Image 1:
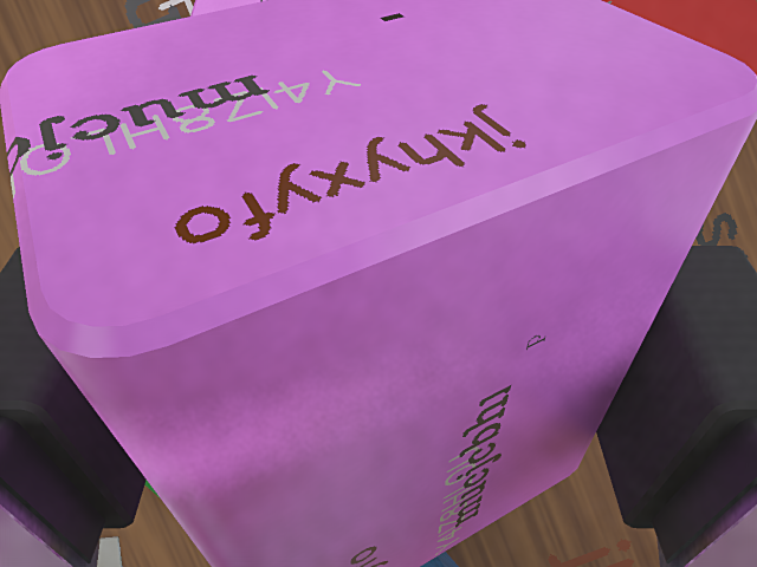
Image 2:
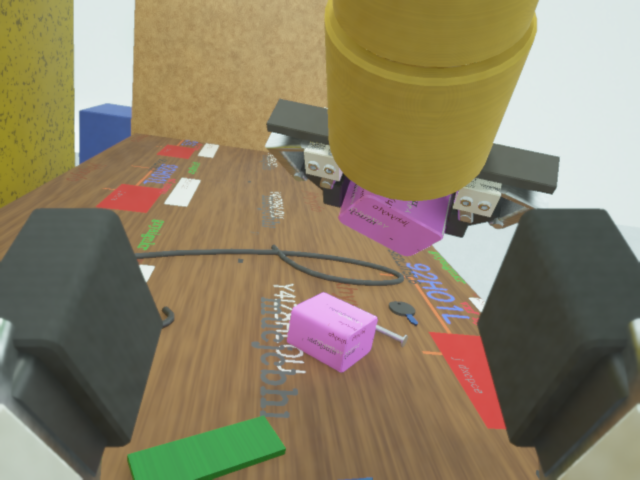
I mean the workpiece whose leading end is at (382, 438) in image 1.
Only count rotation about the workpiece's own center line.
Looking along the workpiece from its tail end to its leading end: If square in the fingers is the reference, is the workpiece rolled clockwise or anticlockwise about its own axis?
Anticlockwise
